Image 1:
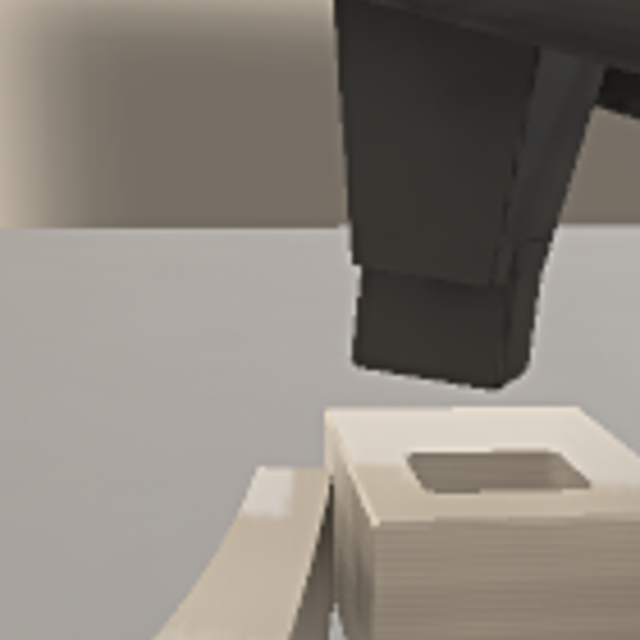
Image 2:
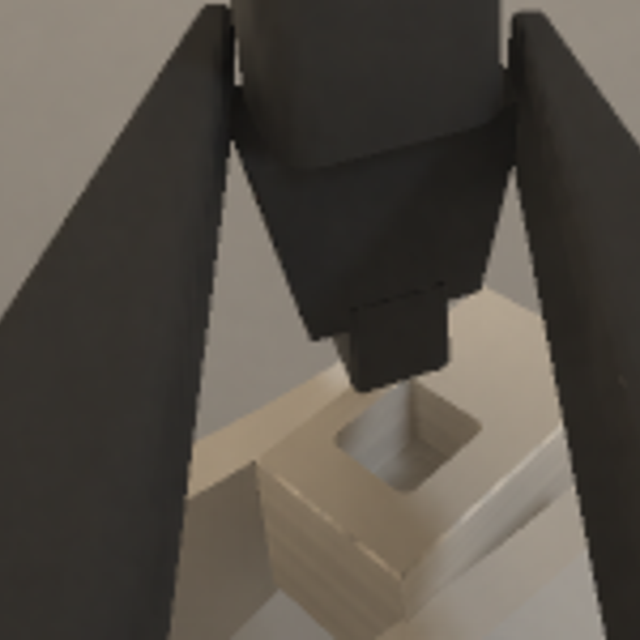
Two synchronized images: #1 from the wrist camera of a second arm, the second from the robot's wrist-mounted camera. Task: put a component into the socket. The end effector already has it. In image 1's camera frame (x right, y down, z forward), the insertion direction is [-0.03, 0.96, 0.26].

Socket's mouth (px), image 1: (495, 470)
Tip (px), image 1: (441, 370)
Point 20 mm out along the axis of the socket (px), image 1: (502, 217)
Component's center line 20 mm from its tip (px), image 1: (475, 113)
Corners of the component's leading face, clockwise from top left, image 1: (351, 366), (392, 350), (525, 373), (496, 391)
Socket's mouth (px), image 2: (407, 433)
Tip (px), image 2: (387, 346)
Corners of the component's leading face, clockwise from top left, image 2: (327, 327), (414, 301), (450, 366), (357, 396)
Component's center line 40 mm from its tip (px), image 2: (365, 41)
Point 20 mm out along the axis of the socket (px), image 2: (383, 273)
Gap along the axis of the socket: 7.8 mm
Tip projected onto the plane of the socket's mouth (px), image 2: (396, 406)
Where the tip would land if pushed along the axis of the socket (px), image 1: (440, 465)
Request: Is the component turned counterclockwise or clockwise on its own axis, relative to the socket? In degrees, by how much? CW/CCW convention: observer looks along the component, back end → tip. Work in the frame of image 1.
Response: Clockwise, 24 degrees
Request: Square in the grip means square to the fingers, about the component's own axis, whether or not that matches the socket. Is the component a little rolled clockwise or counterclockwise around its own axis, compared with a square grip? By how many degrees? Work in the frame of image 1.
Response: Counterclockwise, 18 degrees
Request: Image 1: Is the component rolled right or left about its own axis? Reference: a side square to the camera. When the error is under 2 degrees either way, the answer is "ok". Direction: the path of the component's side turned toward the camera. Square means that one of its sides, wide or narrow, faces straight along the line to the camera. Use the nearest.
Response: Left
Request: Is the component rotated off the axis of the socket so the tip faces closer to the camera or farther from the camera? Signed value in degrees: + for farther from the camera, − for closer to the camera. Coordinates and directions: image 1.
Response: -1
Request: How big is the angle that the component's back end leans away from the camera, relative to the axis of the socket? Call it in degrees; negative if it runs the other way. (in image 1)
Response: 1
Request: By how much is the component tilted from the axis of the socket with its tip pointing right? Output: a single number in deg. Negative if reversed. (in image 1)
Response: -6
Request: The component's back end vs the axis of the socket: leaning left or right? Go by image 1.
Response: Right
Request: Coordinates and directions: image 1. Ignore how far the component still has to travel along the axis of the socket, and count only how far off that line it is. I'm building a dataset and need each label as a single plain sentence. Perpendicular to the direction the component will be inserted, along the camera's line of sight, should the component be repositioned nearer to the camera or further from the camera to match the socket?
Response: It should be repositioned nearer to the camera.
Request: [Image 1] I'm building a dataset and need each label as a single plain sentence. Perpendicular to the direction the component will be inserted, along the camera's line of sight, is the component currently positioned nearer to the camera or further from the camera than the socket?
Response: It is positioned further from the camera.
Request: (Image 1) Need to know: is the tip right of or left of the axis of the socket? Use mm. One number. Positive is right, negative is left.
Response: -4.5
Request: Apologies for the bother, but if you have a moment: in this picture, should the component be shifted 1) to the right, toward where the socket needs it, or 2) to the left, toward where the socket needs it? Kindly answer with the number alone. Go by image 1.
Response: 1
